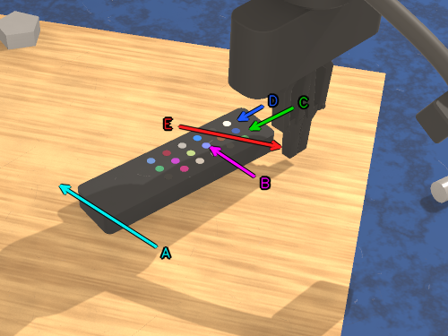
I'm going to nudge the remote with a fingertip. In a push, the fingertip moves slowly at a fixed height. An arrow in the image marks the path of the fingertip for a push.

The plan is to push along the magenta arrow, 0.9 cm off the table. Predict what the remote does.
It slides, and turns counterclockwise by about 20° (seen from above).
